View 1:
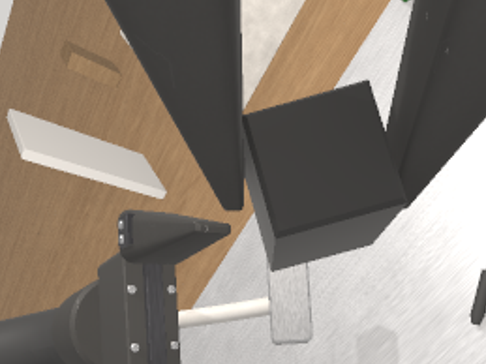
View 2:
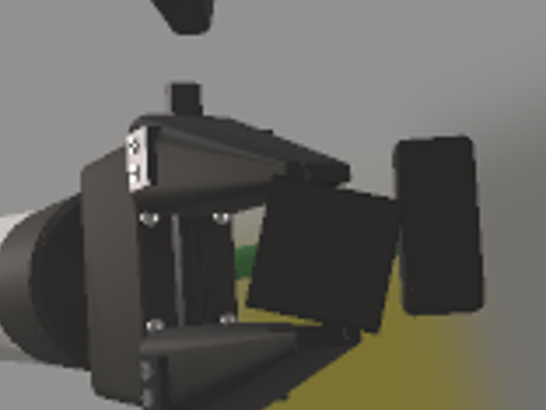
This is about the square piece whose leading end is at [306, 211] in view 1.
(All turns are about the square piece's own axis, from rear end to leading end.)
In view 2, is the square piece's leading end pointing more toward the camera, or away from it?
Toward

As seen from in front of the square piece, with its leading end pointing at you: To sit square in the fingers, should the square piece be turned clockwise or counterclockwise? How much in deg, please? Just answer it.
15° counterclockwise

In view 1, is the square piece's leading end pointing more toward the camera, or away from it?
Away
